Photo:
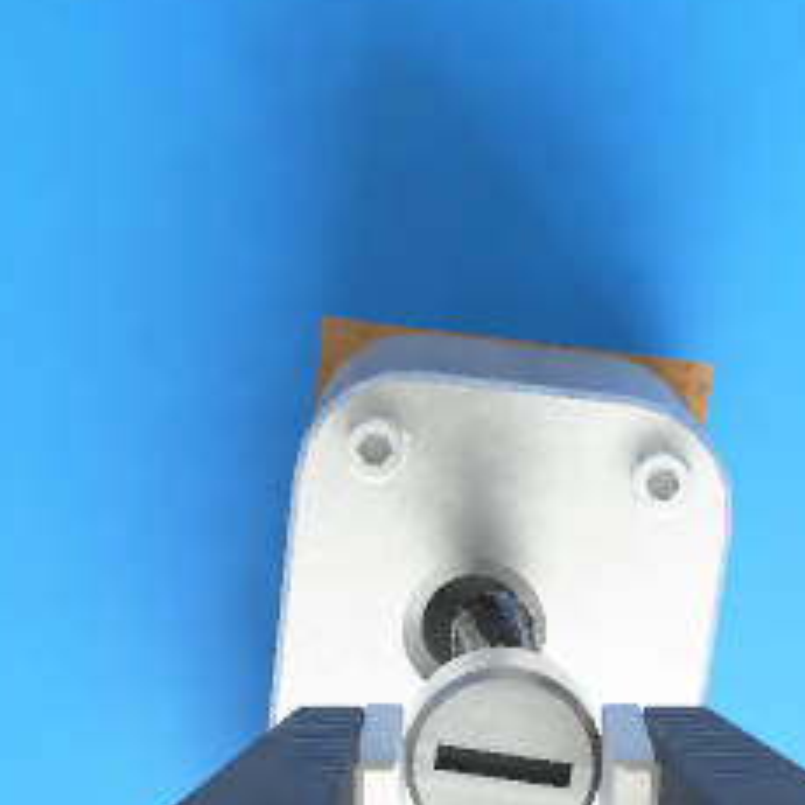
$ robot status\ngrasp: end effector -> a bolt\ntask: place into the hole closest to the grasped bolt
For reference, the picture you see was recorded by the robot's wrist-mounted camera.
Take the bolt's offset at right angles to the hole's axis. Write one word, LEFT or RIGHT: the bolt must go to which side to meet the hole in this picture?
LEFT
